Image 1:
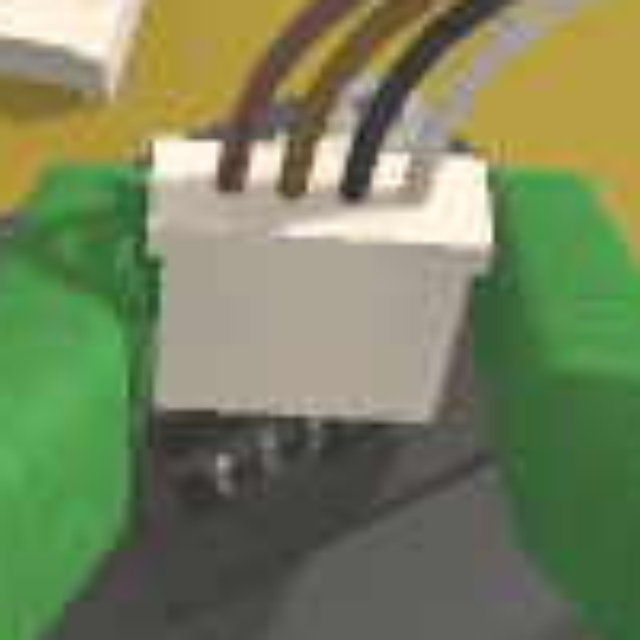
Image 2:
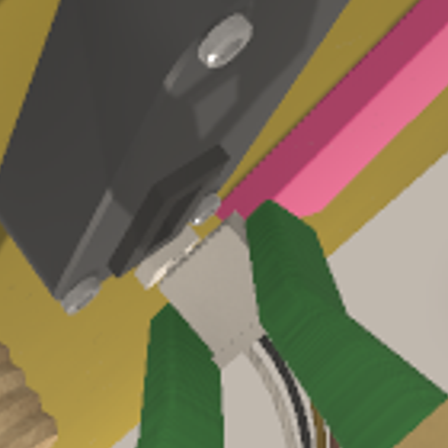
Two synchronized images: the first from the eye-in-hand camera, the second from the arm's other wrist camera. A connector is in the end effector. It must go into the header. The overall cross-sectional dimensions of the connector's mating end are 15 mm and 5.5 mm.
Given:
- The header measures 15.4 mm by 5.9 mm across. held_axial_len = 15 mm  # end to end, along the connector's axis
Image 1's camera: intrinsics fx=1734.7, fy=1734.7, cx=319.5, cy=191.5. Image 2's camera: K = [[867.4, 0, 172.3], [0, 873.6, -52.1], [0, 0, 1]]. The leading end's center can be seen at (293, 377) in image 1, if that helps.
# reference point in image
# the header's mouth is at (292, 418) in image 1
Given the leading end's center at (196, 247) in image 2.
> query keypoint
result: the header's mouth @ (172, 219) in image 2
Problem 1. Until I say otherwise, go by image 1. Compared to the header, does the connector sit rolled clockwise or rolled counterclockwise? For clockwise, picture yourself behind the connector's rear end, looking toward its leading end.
clockwise
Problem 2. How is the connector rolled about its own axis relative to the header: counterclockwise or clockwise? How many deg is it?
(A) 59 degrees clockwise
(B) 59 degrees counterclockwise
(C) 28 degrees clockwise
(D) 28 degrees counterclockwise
C
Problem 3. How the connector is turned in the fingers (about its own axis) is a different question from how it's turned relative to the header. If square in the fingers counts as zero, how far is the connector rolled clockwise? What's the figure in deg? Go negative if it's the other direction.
-1
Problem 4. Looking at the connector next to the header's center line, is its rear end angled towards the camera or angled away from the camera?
away
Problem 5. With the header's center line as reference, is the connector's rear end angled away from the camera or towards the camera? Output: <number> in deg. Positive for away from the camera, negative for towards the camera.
14
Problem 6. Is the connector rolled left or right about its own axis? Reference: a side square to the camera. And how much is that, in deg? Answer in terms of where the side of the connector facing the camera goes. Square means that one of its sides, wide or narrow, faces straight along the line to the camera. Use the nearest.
right, 7 degrees
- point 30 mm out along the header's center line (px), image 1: (302, 139)
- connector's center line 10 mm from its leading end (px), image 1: (312, 256)
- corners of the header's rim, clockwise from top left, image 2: (176, 202), (204, 183), (170, 235), (143, 254)
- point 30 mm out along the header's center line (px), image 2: (312, 393)
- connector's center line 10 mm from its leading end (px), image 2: (242, 301)
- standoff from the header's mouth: 5.3 mm
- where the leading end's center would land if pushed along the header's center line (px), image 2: (173, 219)
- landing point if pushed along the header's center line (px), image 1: (292, 416)
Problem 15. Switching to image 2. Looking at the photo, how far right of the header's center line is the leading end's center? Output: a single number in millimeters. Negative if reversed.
0.1
